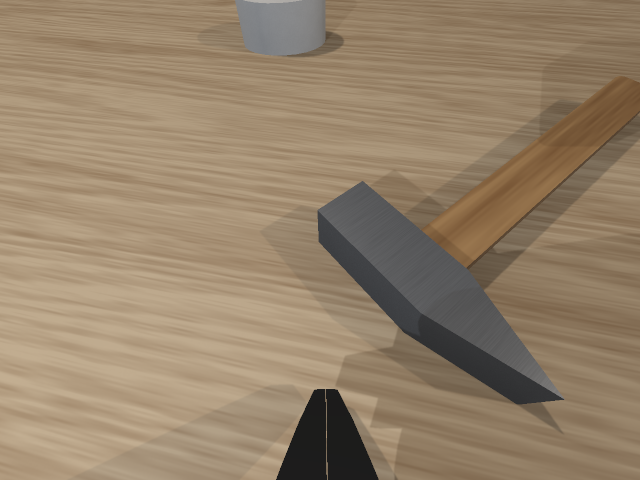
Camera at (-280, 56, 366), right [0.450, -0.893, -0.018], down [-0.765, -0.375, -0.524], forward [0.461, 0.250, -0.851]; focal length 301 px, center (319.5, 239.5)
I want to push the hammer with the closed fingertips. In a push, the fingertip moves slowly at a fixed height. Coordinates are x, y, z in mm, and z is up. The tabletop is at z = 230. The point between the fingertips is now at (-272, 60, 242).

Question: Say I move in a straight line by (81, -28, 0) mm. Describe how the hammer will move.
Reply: It slides, and turns counterclockwise by about 30° (seen from above).

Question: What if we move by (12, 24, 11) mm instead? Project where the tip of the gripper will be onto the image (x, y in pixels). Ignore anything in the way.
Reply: (281, 330)

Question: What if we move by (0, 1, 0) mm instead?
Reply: (324, 396)

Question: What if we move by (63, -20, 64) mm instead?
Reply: (498, 177)

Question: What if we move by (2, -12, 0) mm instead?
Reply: (359, 408)
